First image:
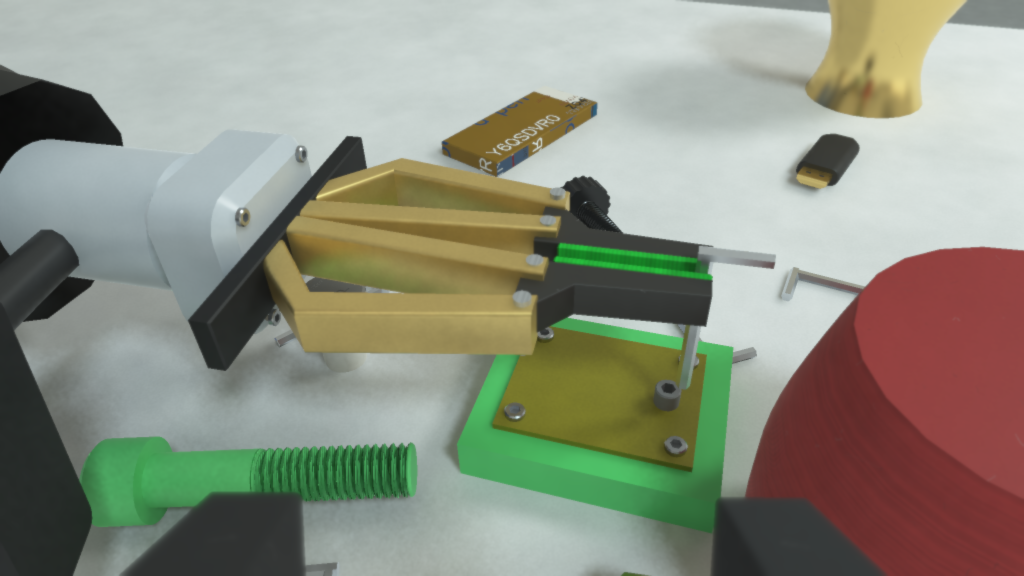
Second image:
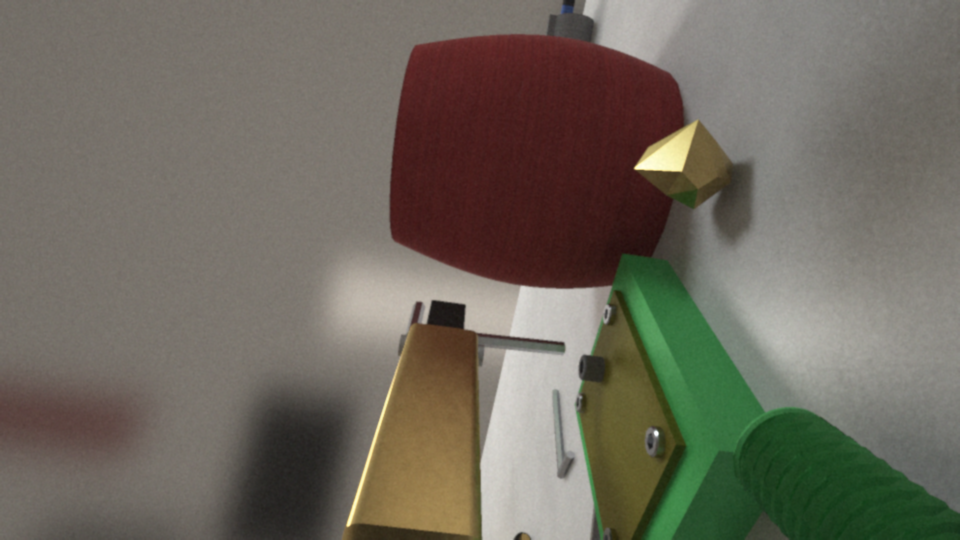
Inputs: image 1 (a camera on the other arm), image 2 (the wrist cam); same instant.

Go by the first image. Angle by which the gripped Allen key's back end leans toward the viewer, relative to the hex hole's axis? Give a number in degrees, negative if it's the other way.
-1.9
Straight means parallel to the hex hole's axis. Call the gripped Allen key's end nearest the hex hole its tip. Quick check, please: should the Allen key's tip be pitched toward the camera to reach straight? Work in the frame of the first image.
No
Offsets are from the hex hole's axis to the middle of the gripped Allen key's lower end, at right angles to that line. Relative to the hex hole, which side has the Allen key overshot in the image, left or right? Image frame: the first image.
Right
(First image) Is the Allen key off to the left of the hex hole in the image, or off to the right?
It's off to the right.
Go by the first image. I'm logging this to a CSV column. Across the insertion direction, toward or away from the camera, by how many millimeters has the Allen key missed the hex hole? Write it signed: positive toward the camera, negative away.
3.1
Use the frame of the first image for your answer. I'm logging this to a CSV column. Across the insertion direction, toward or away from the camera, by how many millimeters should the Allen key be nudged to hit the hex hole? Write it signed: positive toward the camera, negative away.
-3.1
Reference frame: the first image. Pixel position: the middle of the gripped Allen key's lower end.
(682, 385)
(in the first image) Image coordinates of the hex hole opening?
(668, 388)
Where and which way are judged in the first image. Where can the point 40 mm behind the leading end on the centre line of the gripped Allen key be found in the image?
(702, 275)
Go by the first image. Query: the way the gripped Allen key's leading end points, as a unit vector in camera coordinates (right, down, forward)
[0.02, 0.79, 0.61]
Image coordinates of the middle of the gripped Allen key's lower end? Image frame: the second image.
(564, 348)
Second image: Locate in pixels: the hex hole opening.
(581, 367)
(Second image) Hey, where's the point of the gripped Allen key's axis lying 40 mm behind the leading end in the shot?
(435, 335)
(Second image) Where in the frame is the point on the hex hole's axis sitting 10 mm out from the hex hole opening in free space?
(549, 362)
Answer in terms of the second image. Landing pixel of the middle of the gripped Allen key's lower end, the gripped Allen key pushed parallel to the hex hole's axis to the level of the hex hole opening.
(582, 351)
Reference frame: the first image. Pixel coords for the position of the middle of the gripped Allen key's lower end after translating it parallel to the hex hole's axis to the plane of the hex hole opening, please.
(680, 398)
